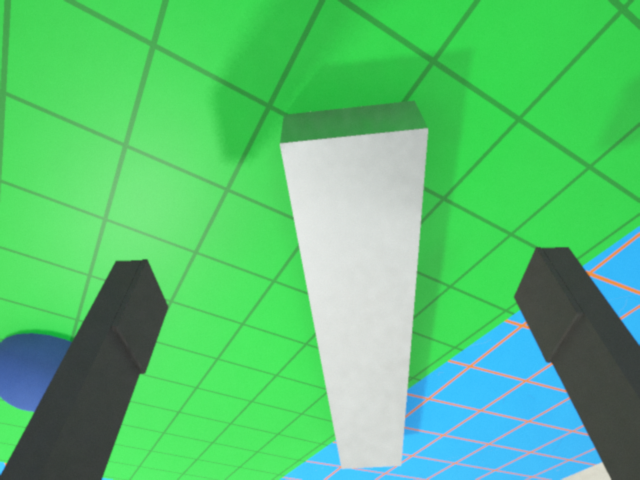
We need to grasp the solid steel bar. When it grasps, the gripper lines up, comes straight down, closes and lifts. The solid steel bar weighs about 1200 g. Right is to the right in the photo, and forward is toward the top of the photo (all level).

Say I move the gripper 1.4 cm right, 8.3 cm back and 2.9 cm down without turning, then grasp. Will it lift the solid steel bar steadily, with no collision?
Yes

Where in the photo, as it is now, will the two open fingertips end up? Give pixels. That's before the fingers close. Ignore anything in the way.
(255, 356) and (468, 351)

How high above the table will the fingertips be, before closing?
0.8 cm
